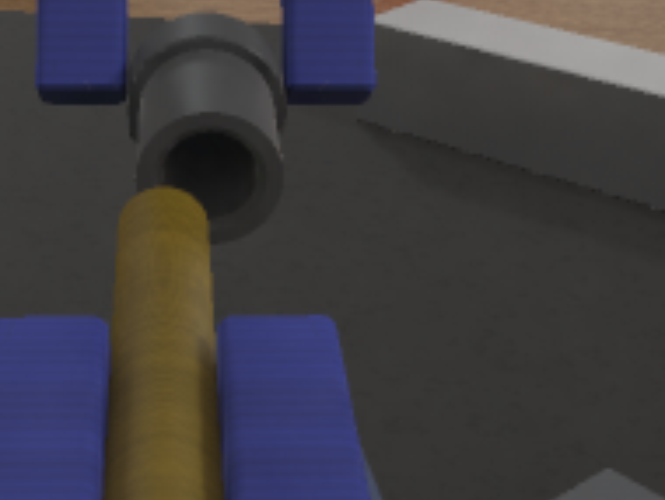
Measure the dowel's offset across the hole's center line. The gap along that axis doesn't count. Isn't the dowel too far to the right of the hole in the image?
No

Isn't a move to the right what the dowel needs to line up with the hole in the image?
Yes

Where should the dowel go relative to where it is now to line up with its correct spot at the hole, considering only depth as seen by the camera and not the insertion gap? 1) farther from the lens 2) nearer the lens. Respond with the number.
2

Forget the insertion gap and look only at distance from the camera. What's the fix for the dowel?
Move it toward the camera.
